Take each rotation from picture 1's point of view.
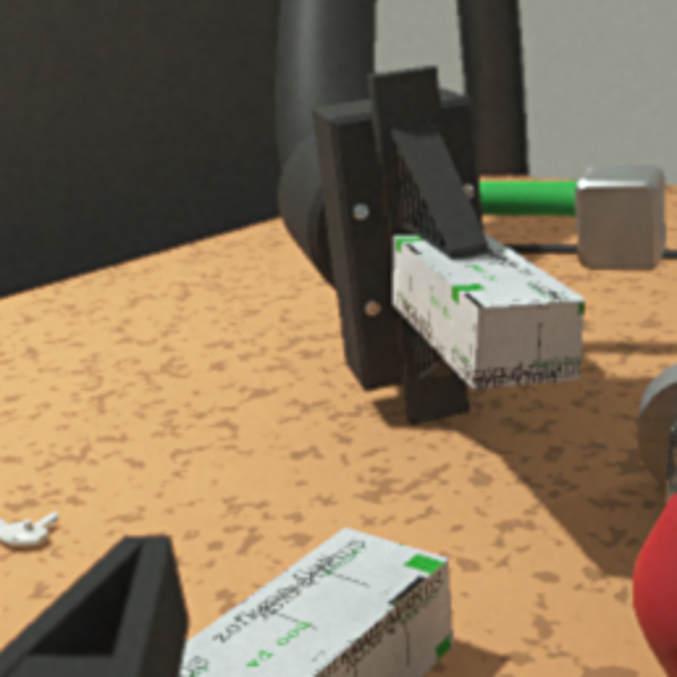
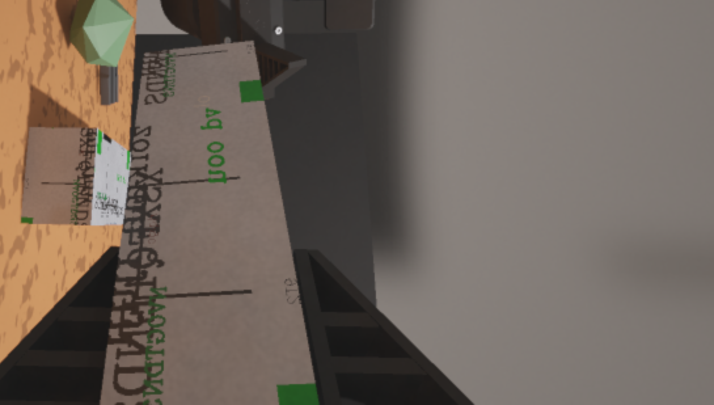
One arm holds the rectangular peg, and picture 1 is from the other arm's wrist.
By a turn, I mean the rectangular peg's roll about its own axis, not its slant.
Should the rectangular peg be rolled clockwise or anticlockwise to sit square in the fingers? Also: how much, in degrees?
anticlockwise, 8.0°
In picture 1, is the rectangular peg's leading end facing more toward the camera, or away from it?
toward
